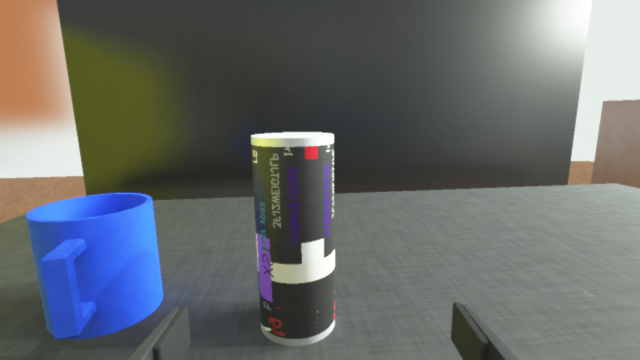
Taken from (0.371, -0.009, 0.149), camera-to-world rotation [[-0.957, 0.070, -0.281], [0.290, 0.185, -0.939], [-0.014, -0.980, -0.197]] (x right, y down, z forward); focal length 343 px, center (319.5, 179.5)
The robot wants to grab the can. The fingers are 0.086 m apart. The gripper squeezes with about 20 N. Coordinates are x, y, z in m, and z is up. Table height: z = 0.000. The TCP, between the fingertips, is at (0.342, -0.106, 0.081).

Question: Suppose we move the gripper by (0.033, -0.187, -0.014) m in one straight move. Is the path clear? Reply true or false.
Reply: false

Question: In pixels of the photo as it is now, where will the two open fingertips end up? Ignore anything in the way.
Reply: (163, 214) and (268, 213)
